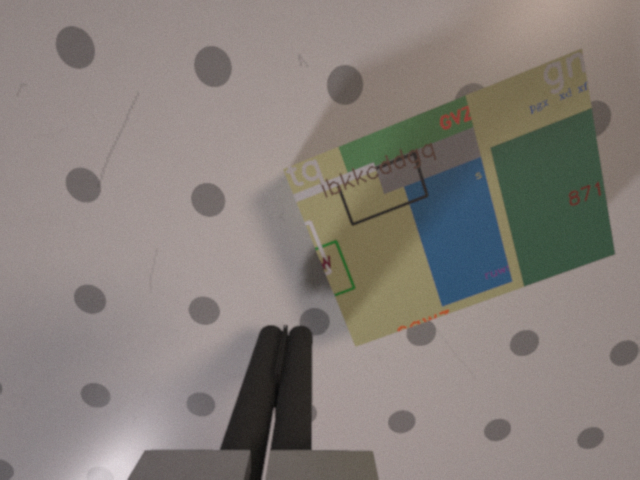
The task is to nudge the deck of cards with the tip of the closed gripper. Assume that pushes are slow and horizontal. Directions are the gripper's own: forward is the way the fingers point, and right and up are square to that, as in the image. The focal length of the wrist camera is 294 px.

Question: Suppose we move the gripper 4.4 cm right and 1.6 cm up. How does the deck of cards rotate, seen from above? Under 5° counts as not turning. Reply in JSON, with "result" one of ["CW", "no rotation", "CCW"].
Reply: {"result": "CCW"}
